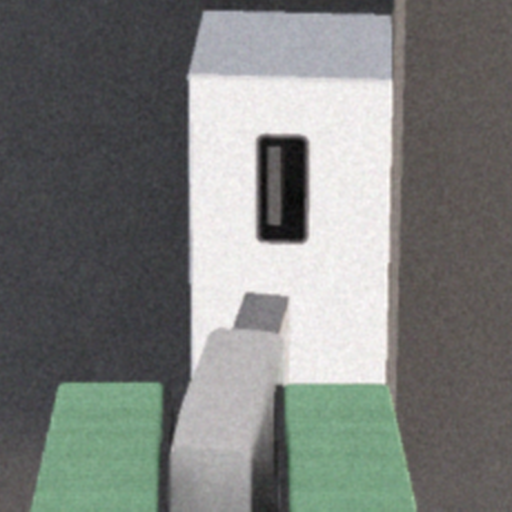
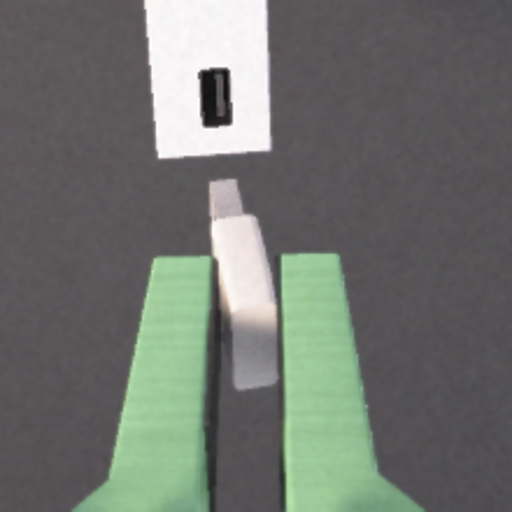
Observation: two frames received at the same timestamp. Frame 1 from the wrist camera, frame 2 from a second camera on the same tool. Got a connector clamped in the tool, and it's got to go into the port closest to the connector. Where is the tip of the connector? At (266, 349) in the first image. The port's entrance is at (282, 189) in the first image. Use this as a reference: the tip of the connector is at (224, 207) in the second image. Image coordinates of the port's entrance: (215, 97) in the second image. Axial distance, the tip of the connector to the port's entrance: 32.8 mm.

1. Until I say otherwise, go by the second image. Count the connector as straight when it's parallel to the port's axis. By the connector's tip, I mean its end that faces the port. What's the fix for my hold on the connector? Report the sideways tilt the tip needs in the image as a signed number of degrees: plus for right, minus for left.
5°
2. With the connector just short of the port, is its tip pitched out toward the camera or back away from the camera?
Out toward the camera
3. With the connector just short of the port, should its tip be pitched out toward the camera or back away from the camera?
Back away from the camera
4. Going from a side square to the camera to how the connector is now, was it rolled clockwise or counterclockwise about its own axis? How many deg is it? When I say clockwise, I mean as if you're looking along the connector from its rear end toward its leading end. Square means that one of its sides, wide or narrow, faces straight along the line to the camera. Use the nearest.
clockwise, 8°
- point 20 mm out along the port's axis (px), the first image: (272, 280)
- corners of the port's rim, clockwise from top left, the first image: (259, 136), (306, 138), (305, 241), (258, 239)
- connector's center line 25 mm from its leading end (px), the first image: (221, 501)
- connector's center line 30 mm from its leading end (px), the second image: (254, 345)
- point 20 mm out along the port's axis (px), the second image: (221, 160)
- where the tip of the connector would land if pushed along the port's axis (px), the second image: (214, 98)
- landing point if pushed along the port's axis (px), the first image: (283, 189)
